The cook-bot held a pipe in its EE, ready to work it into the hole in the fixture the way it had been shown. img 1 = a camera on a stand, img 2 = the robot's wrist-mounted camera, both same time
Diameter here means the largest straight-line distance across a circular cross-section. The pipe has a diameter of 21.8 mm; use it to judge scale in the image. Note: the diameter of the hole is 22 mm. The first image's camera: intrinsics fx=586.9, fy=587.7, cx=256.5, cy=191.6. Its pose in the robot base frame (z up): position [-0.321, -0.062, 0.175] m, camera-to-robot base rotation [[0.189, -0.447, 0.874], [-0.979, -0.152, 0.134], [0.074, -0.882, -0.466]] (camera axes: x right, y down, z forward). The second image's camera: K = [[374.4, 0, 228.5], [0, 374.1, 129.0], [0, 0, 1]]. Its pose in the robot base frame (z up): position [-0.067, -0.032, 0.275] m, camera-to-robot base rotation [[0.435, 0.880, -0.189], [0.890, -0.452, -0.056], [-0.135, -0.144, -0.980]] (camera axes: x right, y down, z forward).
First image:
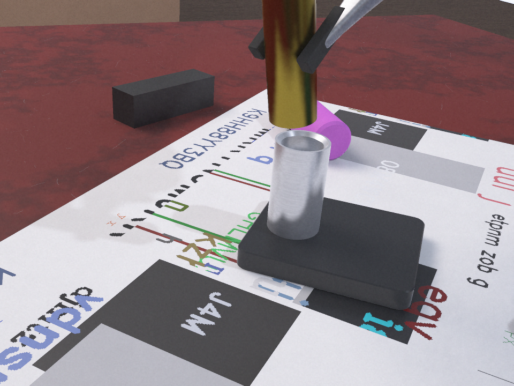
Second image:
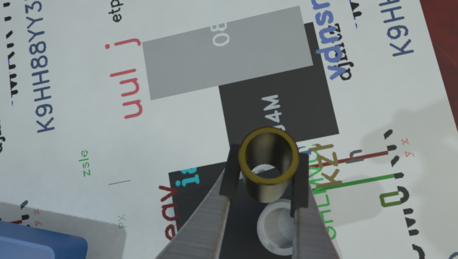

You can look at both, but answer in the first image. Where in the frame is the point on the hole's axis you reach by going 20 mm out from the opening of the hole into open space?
[307, 103]

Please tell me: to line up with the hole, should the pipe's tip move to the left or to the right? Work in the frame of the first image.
right

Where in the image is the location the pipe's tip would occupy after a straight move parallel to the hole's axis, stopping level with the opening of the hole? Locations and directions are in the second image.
[266, 181]

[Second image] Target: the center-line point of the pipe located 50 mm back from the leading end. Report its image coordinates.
[268, 159]

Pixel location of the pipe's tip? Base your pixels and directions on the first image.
[293, 117]

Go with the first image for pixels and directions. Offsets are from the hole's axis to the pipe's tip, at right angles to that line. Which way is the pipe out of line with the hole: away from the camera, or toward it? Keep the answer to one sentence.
It is out of line toward the camera.

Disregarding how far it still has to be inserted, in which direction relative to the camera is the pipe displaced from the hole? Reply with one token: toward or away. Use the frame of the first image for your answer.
toward

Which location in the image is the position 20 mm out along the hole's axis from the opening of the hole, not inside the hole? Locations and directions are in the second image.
[283, 233]

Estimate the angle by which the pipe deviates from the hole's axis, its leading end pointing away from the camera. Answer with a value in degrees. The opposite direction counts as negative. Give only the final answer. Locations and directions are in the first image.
6

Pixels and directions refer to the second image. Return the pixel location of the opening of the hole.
[283, 228]

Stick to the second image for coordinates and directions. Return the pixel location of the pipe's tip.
[265, 180]

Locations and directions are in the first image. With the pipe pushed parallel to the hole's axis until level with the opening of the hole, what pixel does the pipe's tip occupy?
[288, 160]

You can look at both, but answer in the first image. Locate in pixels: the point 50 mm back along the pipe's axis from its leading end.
[288, 5]

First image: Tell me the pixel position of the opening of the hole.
[303, 140]

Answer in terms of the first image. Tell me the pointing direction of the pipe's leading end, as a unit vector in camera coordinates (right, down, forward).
[0.07, 0.84, 0.54]

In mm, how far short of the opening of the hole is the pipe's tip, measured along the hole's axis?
21 mm

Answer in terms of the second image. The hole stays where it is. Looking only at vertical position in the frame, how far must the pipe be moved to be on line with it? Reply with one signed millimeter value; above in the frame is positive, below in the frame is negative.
-26 mm

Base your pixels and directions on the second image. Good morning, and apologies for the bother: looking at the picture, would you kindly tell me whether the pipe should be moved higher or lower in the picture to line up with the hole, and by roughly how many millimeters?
Lower, by 26 mm
